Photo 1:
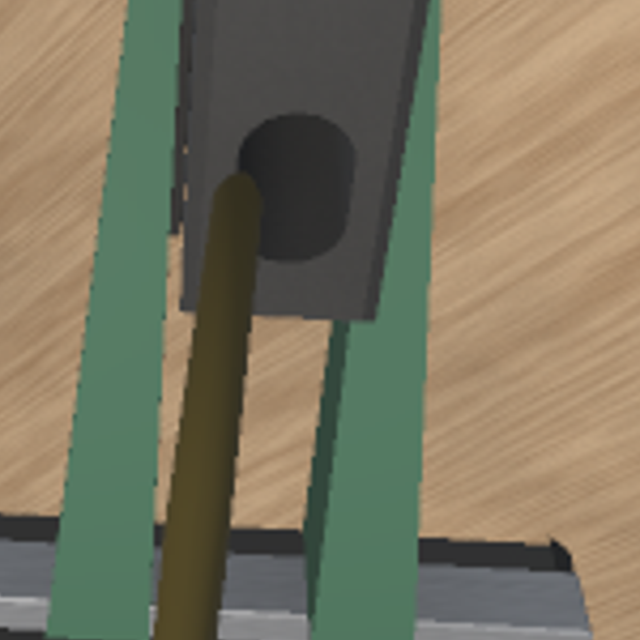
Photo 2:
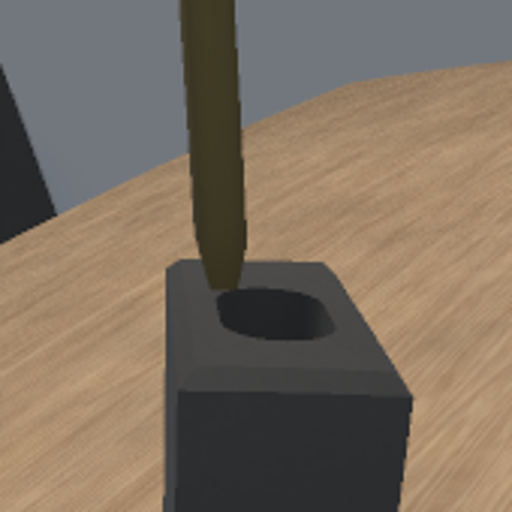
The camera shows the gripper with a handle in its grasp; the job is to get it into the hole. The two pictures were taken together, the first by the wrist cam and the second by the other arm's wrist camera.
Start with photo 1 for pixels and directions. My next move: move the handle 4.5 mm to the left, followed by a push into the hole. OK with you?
Not yet. That move goes the wrong way. Tilt the handle's rear end 4° to the right and 3° further from the camera, pivoting on its leading end. Move the handle 4.5 mm to the right. Then push it straight in.
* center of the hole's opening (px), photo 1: x=293, y=191
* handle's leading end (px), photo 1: x=239, y=202
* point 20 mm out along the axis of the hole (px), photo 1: x=299, y=358
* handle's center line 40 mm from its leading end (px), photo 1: x=192, y=571
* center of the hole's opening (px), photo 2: x=273, y=312
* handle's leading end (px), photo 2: x=222, y=283
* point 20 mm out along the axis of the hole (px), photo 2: x=284, y=87
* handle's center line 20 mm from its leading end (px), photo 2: x=209, y=56
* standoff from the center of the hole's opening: 2.4 mm
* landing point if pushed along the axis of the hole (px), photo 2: x=221, y=309
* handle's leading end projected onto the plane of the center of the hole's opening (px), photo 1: x=239, y=184
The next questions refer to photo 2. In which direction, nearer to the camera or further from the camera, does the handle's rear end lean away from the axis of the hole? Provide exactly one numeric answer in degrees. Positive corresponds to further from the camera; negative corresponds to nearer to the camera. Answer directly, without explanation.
2
